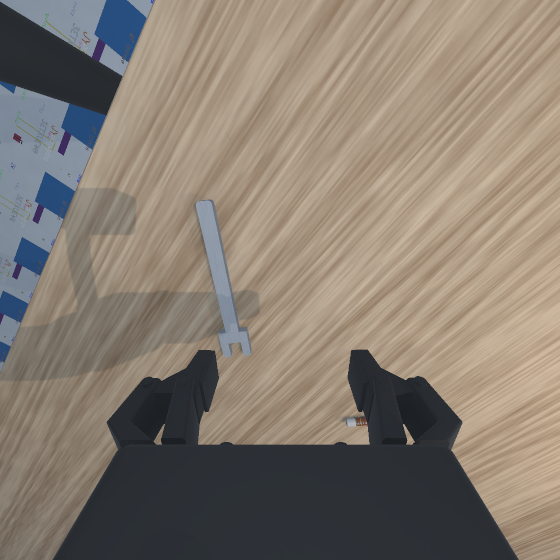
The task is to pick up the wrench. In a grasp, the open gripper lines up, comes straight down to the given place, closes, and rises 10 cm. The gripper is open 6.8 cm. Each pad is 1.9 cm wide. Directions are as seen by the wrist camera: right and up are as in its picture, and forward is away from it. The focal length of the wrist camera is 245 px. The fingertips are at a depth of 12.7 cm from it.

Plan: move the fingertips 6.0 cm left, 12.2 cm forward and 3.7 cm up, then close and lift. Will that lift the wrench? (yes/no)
yes

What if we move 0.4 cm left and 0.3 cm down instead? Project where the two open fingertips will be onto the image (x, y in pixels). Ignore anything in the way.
[210, 369] and [342, 369]

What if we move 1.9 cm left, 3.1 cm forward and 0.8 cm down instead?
[199, 359] and [305, 359]
